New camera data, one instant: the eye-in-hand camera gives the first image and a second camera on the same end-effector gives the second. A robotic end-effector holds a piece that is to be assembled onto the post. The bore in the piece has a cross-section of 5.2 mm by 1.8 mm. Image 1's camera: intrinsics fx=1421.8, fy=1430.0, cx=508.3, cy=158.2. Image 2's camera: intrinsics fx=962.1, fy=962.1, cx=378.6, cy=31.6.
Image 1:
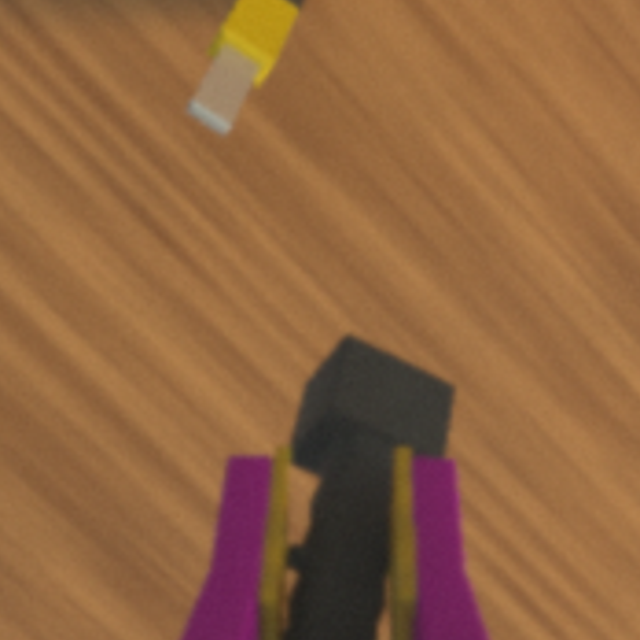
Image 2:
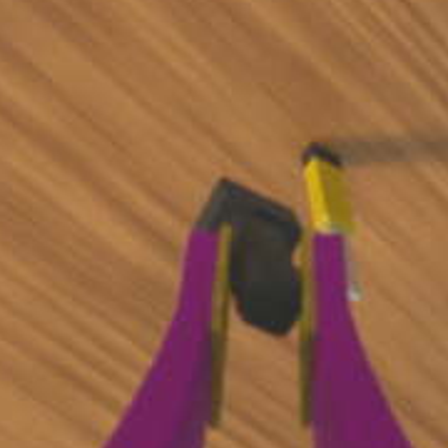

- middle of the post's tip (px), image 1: (207, 119)
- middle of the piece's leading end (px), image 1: (380, 384)
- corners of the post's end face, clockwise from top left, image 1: (191, 101), (231, 126), (223, 137), (184, 112)
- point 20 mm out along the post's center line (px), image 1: (169, 192)
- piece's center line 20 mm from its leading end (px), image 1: (350, 535)
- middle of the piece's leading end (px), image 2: (243, 220)
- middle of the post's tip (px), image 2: (349, 294)
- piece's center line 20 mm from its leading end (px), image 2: (258, 262)
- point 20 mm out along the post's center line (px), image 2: (365, 370)
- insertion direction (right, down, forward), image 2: [-0.16, -0.39, 0.91]
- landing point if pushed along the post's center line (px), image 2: (241, 183)
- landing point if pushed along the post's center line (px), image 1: (387, 333)

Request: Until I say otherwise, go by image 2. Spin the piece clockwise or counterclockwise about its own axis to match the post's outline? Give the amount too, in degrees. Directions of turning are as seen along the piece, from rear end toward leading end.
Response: 3.3 deg clockwise

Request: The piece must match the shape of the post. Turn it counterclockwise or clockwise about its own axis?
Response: clockwise

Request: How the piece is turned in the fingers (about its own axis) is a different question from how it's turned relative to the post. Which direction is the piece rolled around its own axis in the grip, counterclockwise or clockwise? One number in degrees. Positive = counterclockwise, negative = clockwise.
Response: -26.7

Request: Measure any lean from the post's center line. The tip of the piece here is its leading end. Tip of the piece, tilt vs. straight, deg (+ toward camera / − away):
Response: -15.5°

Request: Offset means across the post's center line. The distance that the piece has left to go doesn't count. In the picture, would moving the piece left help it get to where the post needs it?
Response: No

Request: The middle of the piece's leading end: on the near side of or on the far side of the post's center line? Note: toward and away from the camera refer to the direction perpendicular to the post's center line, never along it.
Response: near side

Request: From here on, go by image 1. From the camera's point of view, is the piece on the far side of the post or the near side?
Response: The far side

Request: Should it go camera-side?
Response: Yes.
